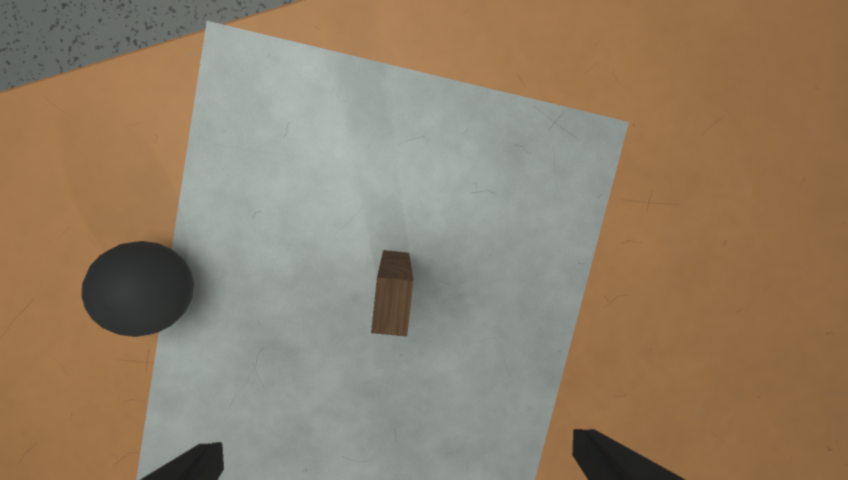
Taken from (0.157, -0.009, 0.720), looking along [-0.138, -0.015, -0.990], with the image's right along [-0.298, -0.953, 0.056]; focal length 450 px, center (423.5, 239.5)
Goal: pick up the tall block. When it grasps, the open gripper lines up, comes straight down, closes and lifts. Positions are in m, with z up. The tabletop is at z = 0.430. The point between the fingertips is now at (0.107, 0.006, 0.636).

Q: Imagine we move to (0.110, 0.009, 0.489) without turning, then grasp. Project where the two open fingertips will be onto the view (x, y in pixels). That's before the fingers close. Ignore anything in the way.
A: (325, 279) and (458, 277)

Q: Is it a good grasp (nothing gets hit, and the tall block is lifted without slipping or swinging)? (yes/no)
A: yes
